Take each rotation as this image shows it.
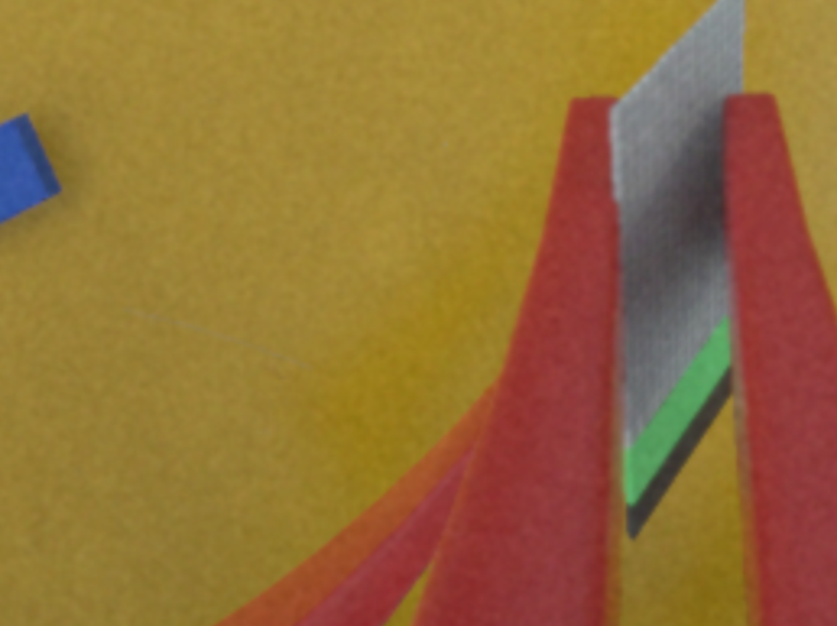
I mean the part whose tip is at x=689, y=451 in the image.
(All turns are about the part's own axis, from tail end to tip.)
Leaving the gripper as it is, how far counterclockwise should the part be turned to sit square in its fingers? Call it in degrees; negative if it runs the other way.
31
